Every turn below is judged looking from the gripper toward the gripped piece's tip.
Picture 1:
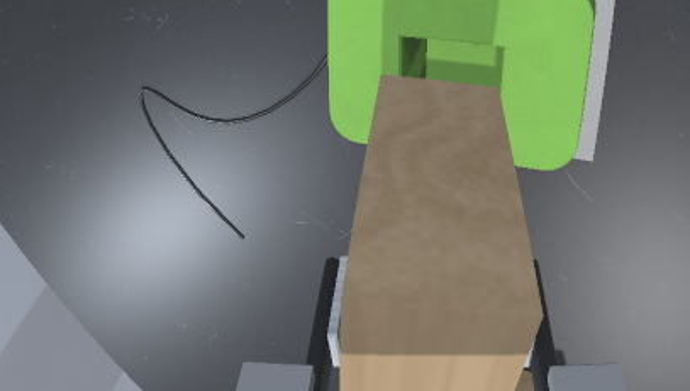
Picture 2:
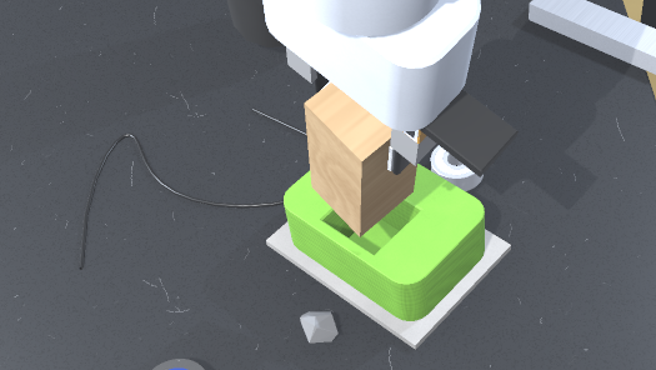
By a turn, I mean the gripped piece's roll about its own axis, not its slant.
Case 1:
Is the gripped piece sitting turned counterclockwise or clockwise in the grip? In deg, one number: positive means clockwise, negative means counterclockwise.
6.6

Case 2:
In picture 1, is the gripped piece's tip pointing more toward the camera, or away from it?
away

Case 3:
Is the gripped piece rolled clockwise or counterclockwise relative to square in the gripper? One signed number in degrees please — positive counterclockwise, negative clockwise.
-6.6
